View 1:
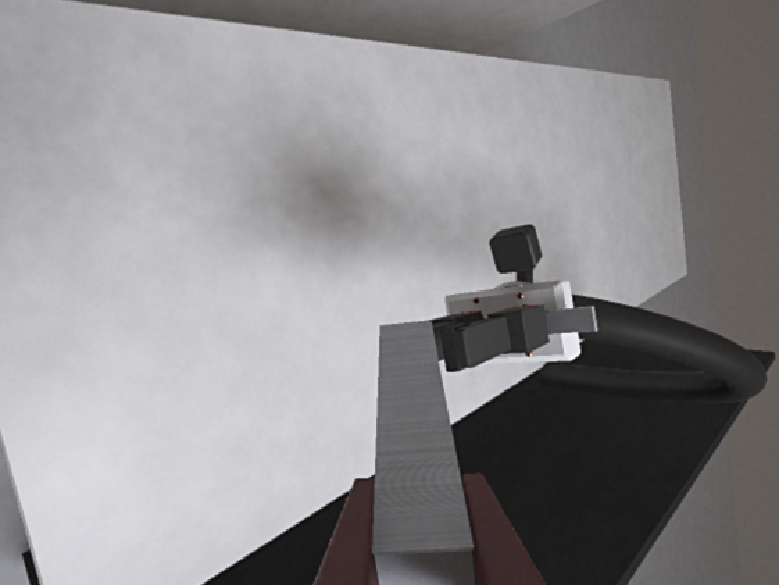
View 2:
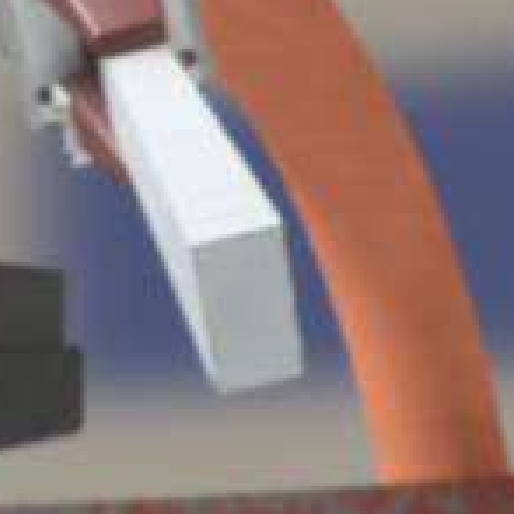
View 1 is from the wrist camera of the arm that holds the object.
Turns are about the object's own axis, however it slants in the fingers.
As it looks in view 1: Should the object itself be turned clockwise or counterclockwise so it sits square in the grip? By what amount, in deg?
2° clockwise

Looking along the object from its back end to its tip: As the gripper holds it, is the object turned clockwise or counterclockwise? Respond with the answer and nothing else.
counterclockwise

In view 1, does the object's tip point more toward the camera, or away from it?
away
